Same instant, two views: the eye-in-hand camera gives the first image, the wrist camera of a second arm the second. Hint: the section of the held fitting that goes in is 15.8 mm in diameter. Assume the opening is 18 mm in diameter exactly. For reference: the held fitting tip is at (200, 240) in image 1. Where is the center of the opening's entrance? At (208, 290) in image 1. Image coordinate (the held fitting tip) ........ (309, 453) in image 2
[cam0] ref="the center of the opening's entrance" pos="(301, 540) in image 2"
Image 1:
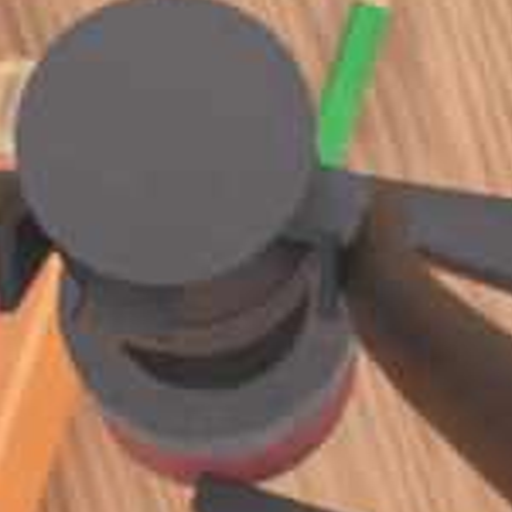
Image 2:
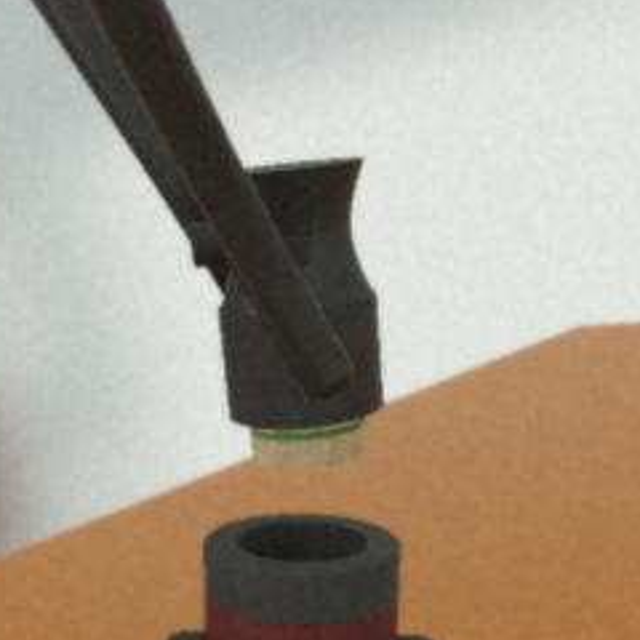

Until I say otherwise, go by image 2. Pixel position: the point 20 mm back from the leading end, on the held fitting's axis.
(297, 305)
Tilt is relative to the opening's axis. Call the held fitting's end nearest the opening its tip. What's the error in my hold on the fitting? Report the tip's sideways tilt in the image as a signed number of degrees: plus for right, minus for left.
6°
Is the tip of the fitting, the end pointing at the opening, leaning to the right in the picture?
Yes
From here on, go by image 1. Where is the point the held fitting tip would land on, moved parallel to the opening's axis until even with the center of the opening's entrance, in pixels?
(209, 280)
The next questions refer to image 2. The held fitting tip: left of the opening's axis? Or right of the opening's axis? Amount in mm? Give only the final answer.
right, 0.9 mm
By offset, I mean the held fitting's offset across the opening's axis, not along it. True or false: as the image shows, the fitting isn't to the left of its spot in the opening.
True
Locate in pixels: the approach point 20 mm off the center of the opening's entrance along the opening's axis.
(304, 398)
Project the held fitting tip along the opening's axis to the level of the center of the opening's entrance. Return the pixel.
(308, 540)
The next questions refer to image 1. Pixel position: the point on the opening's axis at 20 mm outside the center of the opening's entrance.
(194, 224)
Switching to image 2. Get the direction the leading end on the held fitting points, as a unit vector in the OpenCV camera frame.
[0.11, 0.93, 0.35]
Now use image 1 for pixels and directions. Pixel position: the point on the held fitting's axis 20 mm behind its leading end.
(184, 190)
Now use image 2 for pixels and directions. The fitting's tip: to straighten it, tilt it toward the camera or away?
Toward, by 2°.
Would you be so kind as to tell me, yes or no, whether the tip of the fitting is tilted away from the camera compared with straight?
Yes
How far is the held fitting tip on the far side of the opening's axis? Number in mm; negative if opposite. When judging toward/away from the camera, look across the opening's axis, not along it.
0.2
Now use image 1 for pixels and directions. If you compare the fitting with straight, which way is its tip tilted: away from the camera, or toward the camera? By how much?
Away from the camera, 6 degrees
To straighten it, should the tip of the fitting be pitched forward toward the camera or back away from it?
The tip should be pitched forward toward the camera.
